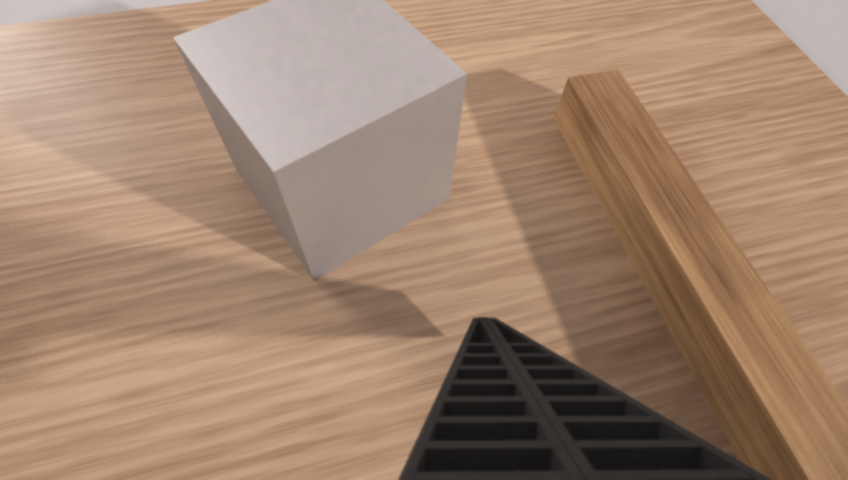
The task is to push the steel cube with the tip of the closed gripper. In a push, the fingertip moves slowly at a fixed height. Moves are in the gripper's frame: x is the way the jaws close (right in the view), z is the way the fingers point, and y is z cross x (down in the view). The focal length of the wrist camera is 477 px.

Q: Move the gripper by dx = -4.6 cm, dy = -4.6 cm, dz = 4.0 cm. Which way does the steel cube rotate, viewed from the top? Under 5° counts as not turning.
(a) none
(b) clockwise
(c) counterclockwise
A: a

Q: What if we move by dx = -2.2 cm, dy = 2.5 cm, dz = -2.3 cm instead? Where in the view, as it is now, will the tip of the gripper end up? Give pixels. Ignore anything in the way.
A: (412, 457)
